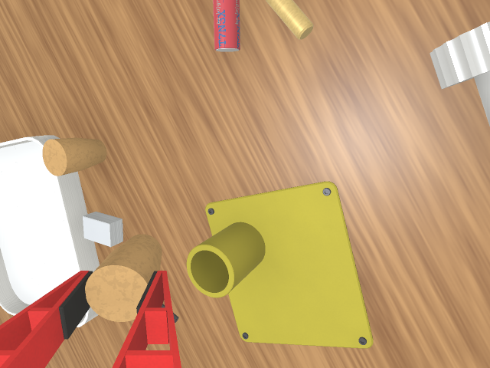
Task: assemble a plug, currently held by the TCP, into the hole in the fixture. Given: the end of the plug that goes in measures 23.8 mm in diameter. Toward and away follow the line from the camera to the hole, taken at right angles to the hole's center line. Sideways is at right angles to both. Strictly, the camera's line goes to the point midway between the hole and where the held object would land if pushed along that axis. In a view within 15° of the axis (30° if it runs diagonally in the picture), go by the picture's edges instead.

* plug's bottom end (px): [143, 250]
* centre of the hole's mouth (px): [209, 271]
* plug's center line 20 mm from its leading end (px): [130, 272]
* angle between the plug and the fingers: 0°
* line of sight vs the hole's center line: 42°
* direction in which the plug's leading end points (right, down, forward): [0.00, -0.28, 0.96]
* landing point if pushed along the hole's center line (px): [177, 233]
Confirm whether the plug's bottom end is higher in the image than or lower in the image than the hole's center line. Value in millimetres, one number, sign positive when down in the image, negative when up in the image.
-26.8
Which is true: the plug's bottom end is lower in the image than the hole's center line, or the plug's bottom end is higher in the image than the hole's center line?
higher
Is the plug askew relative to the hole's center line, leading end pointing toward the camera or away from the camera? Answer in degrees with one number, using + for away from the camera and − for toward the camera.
21
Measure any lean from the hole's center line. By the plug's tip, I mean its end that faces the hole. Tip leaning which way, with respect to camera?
Away from the camera.
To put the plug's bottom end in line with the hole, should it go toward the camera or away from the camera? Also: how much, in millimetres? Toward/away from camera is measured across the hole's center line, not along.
5.2 mm toward
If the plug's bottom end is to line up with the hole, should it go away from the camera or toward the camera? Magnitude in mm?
5.2 mm toward
